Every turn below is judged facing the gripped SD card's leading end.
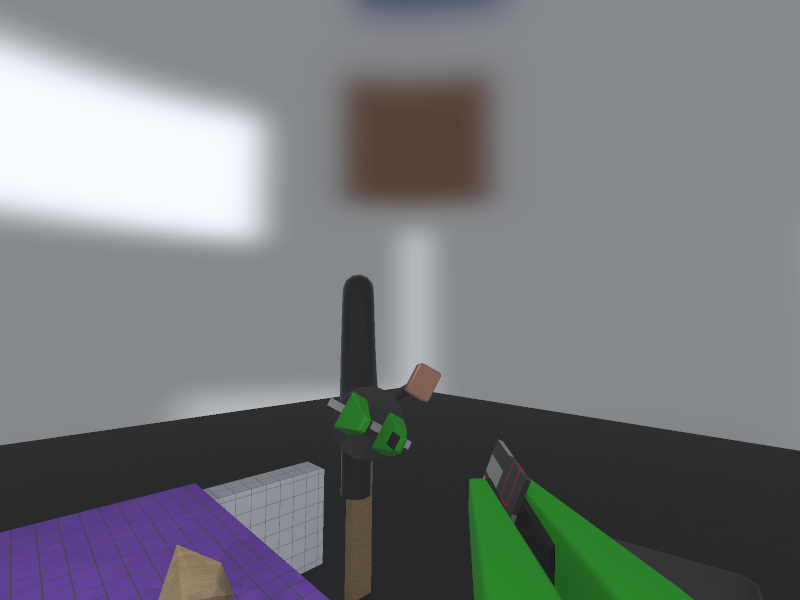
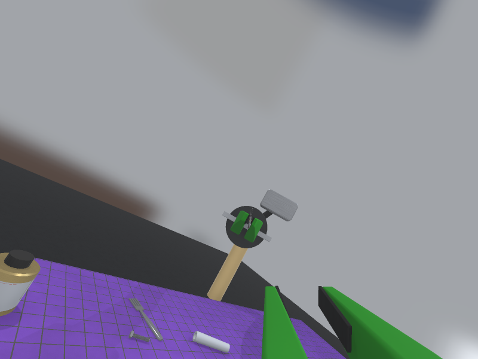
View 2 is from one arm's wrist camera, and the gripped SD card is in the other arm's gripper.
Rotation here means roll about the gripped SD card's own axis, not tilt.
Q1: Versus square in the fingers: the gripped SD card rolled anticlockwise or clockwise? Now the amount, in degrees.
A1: 20° anticlockwise
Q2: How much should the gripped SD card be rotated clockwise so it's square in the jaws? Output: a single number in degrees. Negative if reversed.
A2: 20
